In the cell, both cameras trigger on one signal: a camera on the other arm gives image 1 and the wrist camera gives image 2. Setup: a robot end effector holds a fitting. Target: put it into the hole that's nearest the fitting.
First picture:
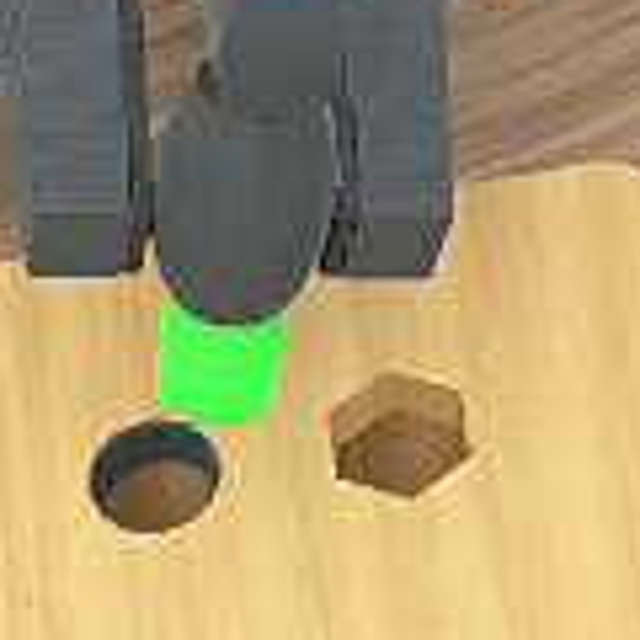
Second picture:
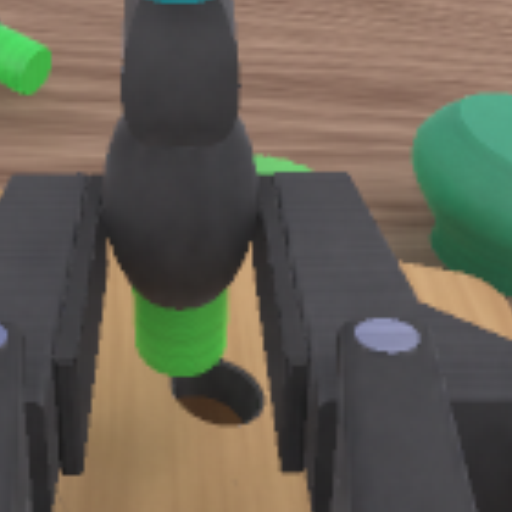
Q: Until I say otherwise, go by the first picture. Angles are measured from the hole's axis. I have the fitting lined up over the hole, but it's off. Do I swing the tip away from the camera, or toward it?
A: Away from the camera.
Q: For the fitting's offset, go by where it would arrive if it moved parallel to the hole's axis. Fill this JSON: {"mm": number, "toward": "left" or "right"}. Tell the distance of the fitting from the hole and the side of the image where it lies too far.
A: {"mm": 7.1, "toward": "right"}
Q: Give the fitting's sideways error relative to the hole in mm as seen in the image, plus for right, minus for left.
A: +7.1 mm
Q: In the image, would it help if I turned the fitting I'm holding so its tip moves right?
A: Yes
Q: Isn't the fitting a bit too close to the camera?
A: No
